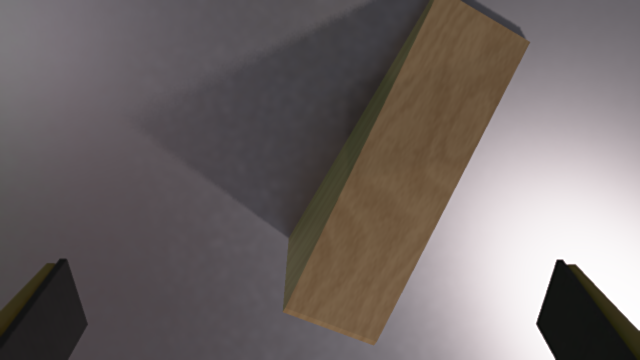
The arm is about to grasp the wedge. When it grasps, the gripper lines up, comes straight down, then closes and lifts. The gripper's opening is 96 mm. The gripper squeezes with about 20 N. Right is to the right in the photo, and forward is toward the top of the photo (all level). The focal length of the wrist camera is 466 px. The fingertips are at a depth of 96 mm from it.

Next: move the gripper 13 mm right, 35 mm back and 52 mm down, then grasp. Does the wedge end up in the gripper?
Yes.

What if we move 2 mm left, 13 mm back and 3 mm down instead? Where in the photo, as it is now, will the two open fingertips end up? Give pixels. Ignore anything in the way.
[90, 326] and [515, 326]

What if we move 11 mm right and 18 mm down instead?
[156, 240] and [556, 241]
